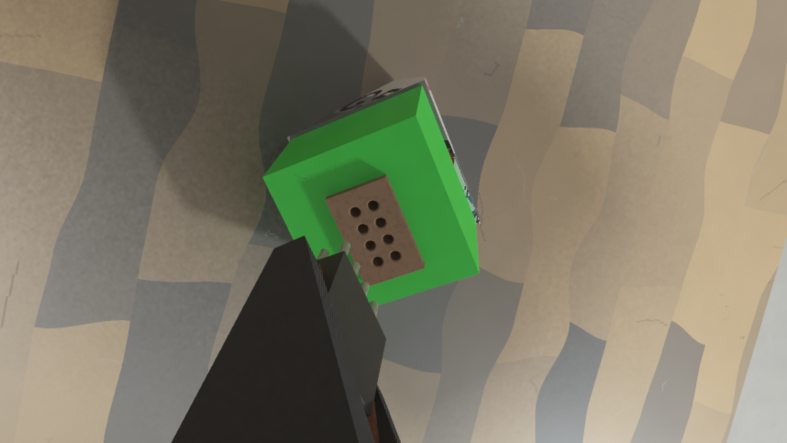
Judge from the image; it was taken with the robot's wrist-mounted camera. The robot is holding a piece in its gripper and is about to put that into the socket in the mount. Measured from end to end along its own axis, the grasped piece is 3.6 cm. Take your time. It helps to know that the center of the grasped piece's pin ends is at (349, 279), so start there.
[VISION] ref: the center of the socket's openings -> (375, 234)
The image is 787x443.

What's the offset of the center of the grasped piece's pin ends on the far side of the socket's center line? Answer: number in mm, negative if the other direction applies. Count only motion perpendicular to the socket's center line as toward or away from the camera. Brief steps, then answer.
Tip at (349, 279), socket at (375, 234)
Gap along the axis ≈ 34.2 mm
Pushed straight in, it lands at (367, 220)
Its miss has a component of 11.6 px nearer to the camera
Scale that way ≈ 3.5 px/mm
Offset = 11.6 / 3.5 = 3.3 mm
Answer: -3.3
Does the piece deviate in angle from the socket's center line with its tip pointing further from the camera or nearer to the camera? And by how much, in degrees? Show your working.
If it were straight, the piece would be seen about 28° from end-on
It's seen about 29° from end-on
Its back end leans 29 - 28 = 1° further from the camera, so its tip points nearer to the camera
Answer: 1° nearer
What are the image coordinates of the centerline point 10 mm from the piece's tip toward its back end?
(341, 301)
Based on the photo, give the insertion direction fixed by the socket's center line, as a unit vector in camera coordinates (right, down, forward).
[0.17, -0.42, 0.89]
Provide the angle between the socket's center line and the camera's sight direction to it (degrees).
24
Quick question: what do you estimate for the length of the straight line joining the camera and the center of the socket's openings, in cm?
18.4 cm
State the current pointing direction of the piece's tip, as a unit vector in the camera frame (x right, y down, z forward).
[0.19, -0.42, 0.89]
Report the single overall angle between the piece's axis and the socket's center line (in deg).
1
